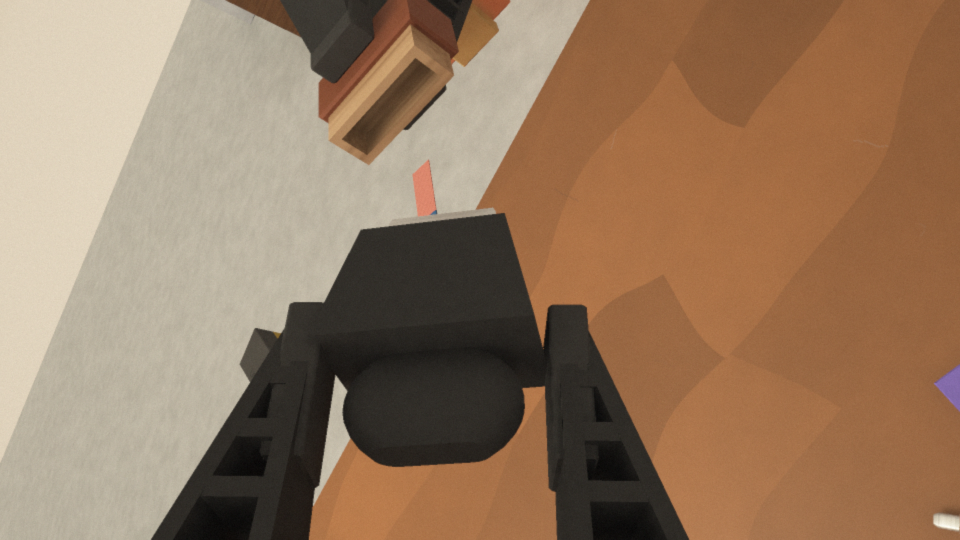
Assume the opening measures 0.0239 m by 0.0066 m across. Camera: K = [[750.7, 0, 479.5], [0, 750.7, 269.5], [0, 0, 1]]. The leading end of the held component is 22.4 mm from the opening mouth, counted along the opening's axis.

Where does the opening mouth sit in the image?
(390, 108)

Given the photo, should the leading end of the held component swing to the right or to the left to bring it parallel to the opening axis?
Left

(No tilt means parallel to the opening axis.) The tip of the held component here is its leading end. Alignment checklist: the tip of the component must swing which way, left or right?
left

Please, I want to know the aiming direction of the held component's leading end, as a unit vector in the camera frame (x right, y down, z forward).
[0.02, -0.80, 0.59]

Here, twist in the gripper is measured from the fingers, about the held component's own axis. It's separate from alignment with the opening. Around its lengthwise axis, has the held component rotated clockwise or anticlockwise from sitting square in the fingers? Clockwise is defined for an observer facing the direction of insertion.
Anticlockwise

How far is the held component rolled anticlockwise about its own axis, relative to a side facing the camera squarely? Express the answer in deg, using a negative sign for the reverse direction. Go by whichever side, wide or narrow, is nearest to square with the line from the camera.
+16

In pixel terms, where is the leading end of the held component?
(444, 219)

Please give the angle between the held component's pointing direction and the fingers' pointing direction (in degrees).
0

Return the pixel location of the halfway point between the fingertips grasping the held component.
(439, 325)

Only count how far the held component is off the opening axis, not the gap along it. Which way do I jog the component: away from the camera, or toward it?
toward

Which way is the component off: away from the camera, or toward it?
away

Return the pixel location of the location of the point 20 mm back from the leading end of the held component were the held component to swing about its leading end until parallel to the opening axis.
(457, 293)

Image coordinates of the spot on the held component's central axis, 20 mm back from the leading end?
(439, 305)

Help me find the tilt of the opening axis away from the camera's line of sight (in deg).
33

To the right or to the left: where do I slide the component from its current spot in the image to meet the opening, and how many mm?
To the left, 7.4 mm

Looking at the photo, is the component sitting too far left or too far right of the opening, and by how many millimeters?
Too far right, 7.4 mm

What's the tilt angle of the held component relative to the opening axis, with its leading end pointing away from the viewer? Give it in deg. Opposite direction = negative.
-8

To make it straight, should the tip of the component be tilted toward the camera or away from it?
The tip should be tilted 8° away from the camera.

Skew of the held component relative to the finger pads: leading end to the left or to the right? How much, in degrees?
0°

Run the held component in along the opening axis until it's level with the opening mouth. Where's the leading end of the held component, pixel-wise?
(432, 151)

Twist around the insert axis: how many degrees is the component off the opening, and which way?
35°, clockwise
